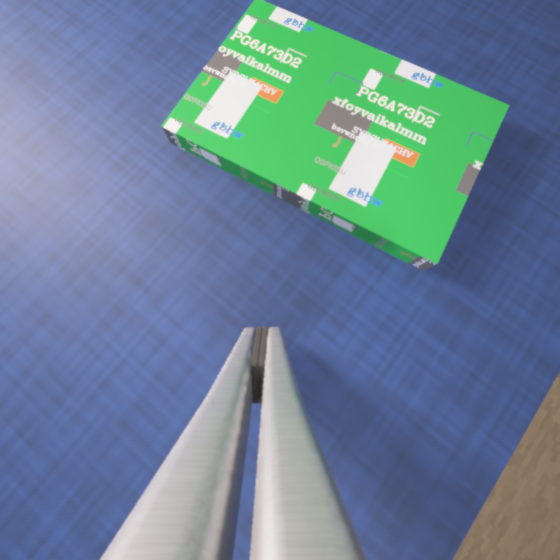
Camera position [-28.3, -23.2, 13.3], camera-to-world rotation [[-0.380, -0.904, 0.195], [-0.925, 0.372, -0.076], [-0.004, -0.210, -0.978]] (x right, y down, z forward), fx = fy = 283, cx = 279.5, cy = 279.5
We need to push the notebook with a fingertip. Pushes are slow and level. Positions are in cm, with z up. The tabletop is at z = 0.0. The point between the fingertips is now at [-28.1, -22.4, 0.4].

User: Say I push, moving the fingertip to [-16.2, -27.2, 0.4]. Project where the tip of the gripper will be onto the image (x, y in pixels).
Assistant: [265, 100]

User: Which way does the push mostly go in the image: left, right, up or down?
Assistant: up

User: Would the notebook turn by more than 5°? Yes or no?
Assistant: Yes

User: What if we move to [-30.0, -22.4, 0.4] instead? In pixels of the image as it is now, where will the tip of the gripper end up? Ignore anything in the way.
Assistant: [279, 386]
